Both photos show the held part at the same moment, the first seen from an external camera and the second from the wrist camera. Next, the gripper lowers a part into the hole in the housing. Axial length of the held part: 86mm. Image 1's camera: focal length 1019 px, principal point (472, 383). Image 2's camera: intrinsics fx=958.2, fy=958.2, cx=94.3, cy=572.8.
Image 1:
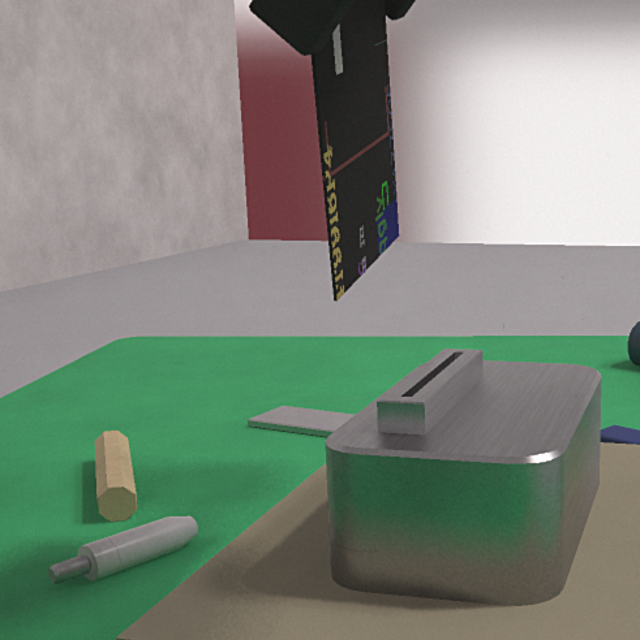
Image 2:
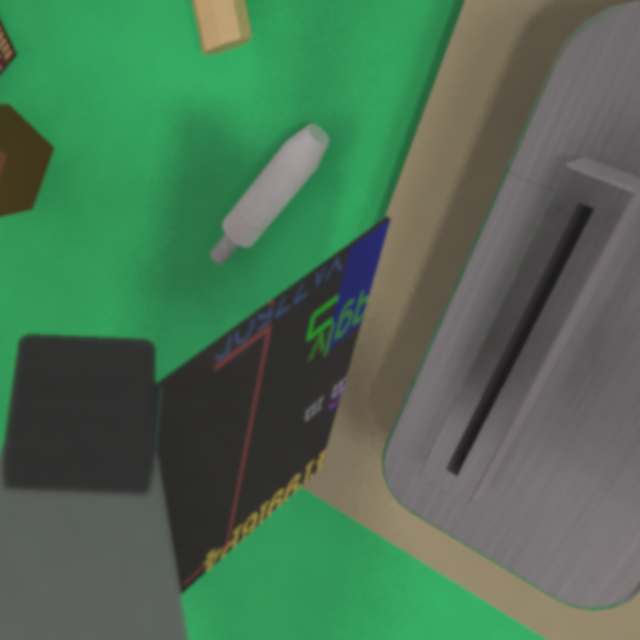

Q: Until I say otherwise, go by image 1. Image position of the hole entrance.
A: (435, 372)
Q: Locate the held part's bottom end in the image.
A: (369, 266)
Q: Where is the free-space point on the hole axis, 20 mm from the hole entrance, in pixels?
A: (434, 301)
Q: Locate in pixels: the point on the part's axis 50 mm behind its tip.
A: (355, 78)
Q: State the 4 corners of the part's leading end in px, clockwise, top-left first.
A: (395, 237), (397, 237), (339, 299), (335, 299)
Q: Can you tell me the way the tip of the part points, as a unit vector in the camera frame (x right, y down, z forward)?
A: [0.03, 0.90, 0.43]
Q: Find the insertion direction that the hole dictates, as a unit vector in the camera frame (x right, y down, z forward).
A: [0.01, 0.97, 0.24]
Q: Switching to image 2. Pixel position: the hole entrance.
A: (512, 352)
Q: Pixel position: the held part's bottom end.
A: (350, 357)
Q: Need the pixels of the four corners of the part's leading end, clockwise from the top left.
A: (384, 223), (389, 226), (322, 462), (319, 460)
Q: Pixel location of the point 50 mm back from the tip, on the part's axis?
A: (171, 505)
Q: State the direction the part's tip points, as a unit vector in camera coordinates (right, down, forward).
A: [0.67, -0.56, 0.48]
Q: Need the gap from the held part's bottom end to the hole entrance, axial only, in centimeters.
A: 2.94 cm
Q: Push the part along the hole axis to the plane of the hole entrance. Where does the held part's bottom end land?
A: (426, 318)
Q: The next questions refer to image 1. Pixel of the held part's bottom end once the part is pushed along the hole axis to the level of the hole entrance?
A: (372, 370)
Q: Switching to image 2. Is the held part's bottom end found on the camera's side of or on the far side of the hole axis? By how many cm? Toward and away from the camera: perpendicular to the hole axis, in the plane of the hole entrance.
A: Far side, 1.13 cm
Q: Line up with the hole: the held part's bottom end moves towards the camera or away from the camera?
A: Towards
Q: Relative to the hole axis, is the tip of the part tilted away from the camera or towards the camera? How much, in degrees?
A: Towards, 9°
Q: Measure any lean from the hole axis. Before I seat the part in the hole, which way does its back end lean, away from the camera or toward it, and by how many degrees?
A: Away from the camera, by 9 degrees.
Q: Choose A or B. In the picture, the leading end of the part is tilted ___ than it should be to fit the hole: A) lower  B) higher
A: B
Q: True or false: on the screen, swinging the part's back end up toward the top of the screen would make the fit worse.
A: False
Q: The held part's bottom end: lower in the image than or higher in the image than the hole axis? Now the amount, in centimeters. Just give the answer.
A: Higher, 1.38 cm
